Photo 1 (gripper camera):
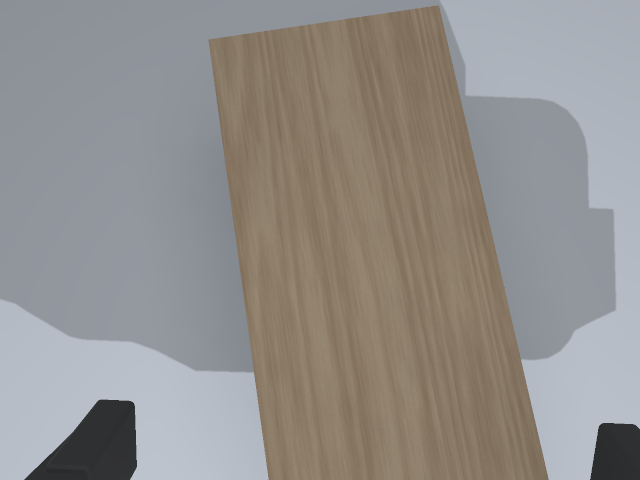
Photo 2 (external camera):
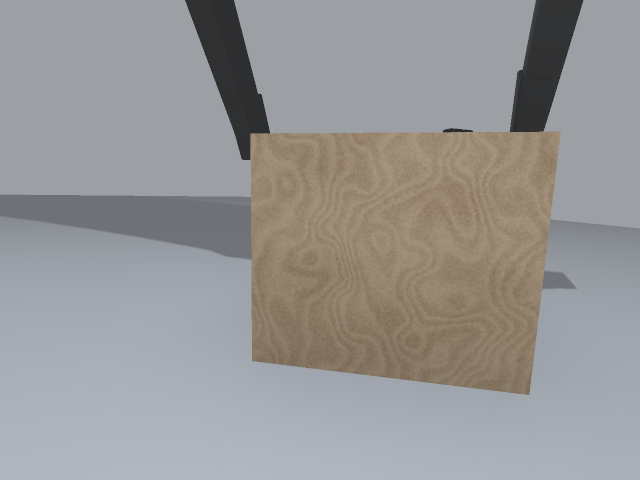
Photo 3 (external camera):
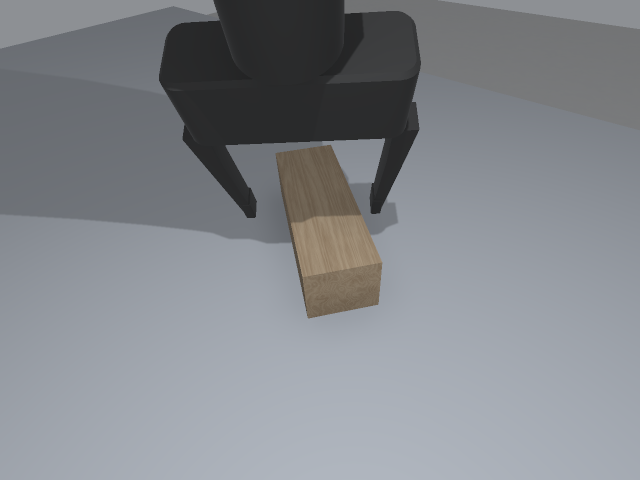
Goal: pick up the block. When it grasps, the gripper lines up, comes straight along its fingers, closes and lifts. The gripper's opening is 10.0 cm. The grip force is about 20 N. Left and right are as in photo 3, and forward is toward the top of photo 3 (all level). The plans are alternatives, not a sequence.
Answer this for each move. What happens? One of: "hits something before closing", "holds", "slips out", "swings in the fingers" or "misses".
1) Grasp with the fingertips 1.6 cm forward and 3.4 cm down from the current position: holds
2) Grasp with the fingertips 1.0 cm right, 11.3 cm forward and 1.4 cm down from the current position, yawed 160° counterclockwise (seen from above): slips out
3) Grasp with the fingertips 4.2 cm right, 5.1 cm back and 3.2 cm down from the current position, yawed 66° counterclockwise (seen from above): slips out
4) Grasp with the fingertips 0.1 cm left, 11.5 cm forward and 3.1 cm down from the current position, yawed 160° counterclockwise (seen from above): slips out
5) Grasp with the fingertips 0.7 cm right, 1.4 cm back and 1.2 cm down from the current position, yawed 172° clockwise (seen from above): holds
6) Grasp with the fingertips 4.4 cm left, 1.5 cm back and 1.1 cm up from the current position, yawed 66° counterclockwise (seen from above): misses
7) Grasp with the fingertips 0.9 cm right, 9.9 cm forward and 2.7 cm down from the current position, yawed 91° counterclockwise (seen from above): hits something before closing
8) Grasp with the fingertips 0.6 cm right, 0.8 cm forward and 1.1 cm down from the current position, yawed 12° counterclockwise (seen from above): holds
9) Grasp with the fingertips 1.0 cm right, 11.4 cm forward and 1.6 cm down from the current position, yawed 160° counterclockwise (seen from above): slips out
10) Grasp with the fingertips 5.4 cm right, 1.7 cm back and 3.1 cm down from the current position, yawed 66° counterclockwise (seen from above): hits something before closing
